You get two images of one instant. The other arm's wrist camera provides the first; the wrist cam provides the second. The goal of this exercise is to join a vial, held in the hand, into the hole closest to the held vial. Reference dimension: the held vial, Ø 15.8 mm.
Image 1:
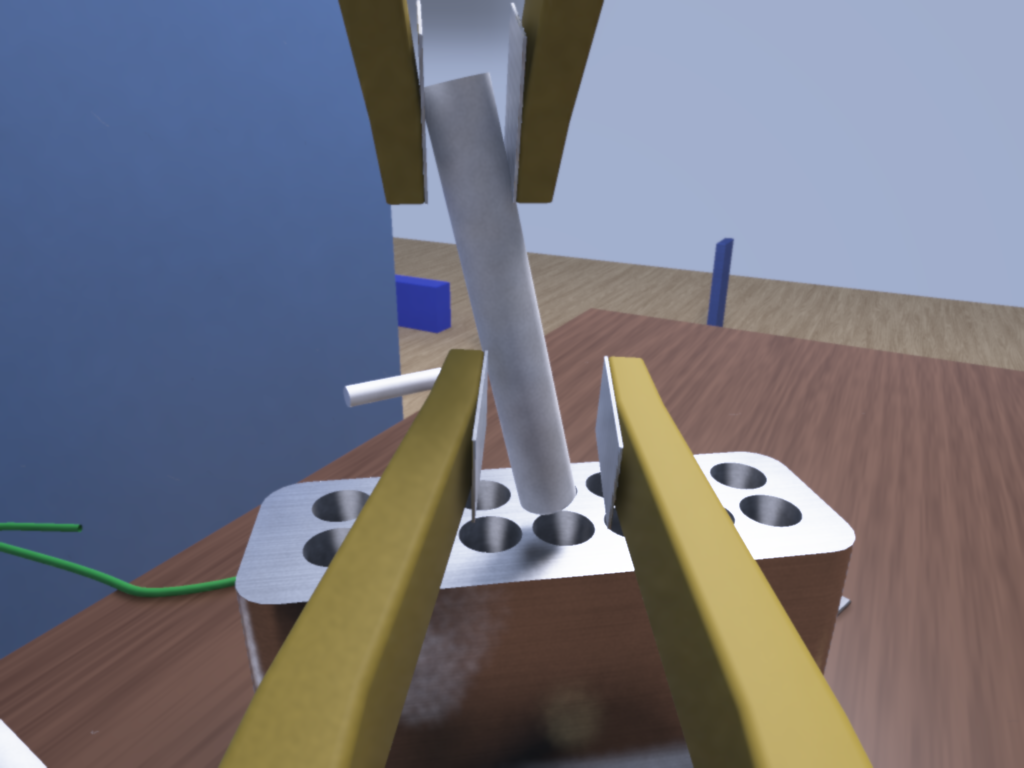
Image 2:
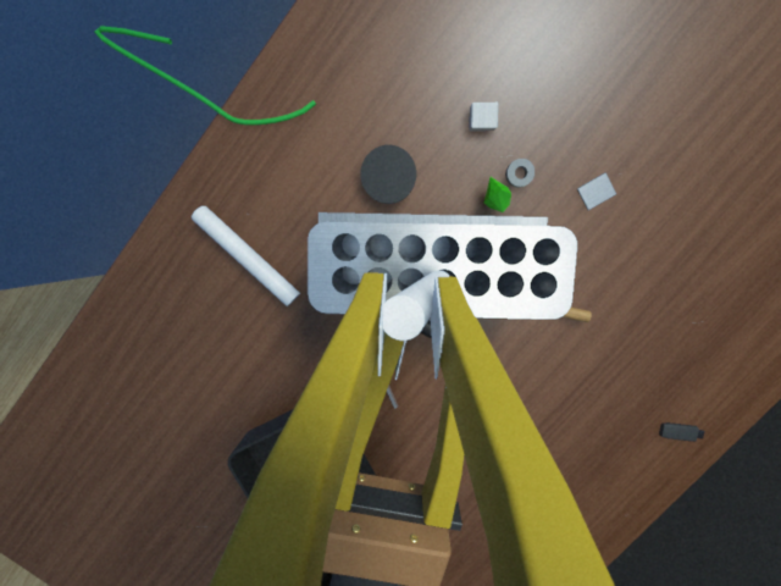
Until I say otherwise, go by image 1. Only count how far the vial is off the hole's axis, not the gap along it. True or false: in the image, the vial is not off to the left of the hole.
False
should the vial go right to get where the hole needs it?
yes
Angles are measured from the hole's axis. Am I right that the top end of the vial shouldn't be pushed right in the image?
No
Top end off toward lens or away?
toward
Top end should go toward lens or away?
away
